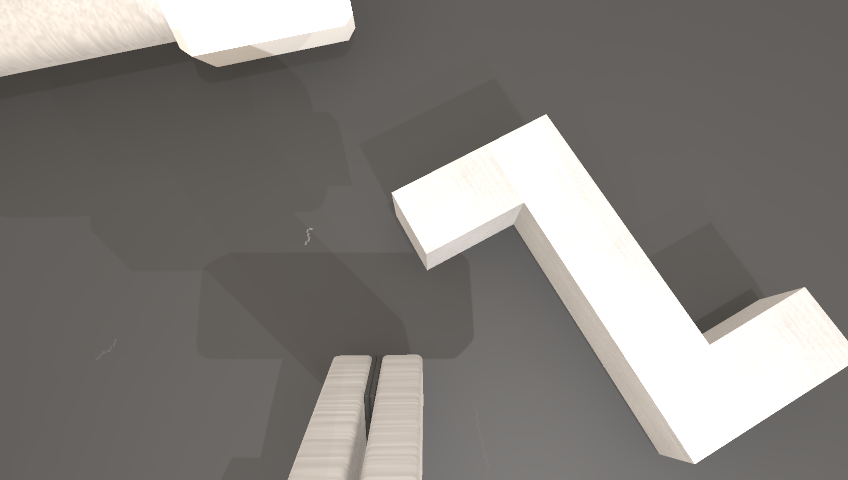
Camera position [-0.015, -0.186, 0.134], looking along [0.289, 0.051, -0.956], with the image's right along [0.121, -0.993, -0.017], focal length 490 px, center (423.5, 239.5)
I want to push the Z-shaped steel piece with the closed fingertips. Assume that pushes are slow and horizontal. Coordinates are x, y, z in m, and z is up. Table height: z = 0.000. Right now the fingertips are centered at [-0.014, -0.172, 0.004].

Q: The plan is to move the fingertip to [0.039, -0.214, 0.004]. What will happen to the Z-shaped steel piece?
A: It slides, and turns clockwise by about 25° (seen from above).
